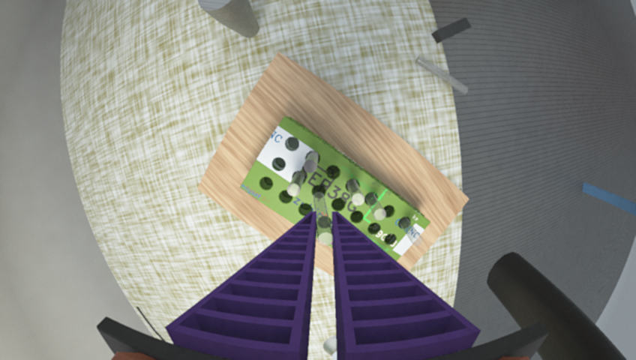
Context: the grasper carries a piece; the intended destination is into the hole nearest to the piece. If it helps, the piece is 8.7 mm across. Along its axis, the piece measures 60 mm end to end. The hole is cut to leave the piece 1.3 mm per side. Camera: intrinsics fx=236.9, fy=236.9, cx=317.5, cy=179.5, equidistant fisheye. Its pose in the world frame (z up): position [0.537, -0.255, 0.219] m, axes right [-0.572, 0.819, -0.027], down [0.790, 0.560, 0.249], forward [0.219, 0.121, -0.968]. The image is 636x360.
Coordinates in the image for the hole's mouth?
(318,191)
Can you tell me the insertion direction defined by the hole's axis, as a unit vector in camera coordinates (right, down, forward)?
[0.03, -0.25, 0.97]
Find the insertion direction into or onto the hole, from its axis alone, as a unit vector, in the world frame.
[0.00, 0.00, -1.00]
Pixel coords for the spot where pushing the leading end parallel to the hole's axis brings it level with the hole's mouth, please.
(318,194)
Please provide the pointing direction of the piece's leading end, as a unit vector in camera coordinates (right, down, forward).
[-0.06, -0.33, 0.94]
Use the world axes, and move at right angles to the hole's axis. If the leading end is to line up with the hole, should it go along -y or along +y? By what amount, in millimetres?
1.1 mm -y
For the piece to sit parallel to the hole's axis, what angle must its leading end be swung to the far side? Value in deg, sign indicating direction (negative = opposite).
5
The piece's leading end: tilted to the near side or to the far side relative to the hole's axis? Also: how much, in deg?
5 degrees to the near side
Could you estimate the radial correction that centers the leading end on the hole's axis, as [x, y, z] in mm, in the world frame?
[-1.7, -1.1, 0.0]
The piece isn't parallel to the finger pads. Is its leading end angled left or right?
left
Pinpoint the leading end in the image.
(318,196)
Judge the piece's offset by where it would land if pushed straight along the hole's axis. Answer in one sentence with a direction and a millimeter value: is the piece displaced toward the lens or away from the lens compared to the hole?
It is displaced 2.1 mm away from the lens.
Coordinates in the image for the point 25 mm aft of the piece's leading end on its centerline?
(320,210)
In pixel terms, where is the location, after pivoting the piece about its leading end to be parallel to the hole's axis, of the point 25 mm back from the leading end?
(317,208)
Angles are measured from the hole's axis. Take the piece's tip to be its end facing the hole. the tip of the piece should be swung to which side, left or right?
right
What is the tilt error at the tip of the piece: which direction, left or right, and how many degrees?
Left, 5°
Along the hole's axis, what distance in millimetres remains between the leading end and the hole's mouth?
Unclear at this size: about 0 to 16 mm. A closer look would settle it.
